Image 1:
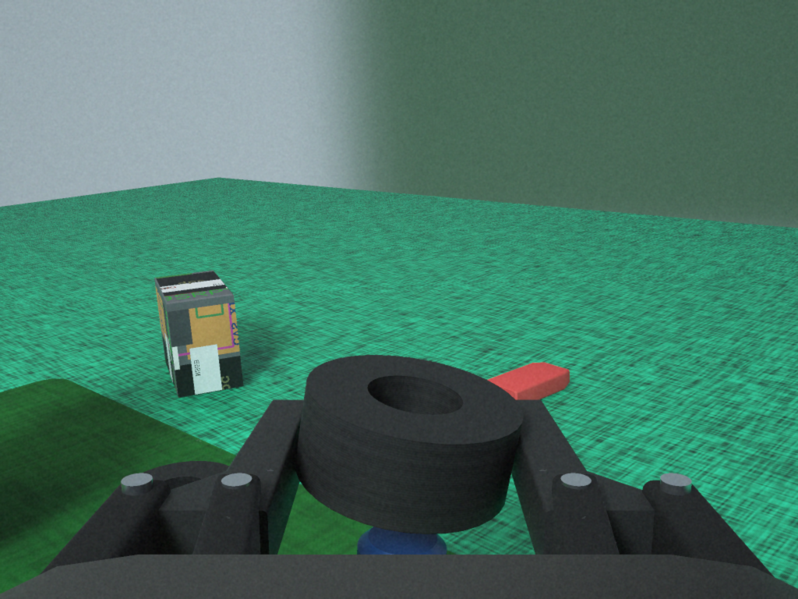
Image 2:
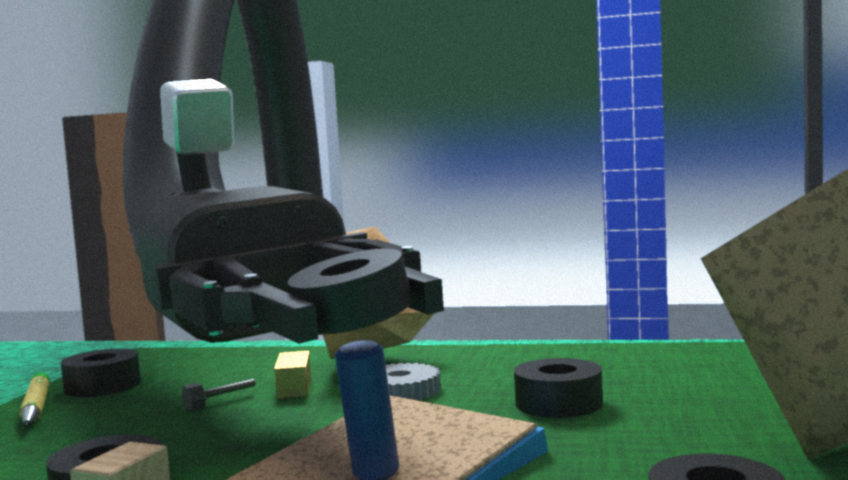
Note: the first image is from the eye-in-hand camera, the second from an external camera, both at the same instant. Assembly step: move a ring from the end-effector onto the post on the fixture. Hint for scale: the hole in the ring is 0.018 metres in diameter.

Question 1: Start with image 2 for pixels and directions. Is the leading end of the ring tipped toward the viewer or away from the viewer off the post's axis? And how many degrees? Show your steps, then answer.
Leading end at x=356, y=312
10 mm back along its center line: x=349, y=285
If it were straight, that would be at x=352, y=285
The difference has a component of 0.1 px toward the viewer
At about 0.66 px/mm, that's 0.1 / 0.66 = 0.2 mm
Its back end leans asin(0.2 / 10) = 1° that way, so its leading end points away from the viewer
Final answer: 1 degree away
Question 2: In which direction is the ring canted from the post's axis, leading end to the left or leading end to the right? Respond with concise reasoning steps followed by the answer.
Leading end at x=356, y=312
10 mm back along its center line: x=349, y=285
If it were straight, that would be at x=352, y=285
The difference has a component of 3.2 px to the left
At about 2.88 px/mm, that's 3.2 / 2.88 = 1.1 mm
Its back end leans asin(1.1 / 10) = 6° that way, so its leading end points to the right
Final answer: Right
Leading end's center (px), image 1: x=401, y=475
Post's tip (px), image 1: x=402, y=536
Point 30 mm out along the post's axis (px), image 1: x=411, y=389
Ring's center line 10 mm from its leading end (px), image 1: x=409, y=427
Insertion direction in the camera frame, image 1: [-0.05, 0.97, 0.23]
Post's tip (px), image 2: x=358, y=346
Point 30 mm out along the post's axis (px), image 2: x=346, y=264
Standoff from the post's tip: 12.4 mm
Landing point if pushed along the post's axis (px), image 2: x=361, y=346
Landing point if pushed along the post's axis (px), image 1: x=397, y=534
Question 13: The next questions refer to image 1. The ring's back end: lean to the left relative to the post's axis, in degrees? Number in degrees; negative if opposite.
-6
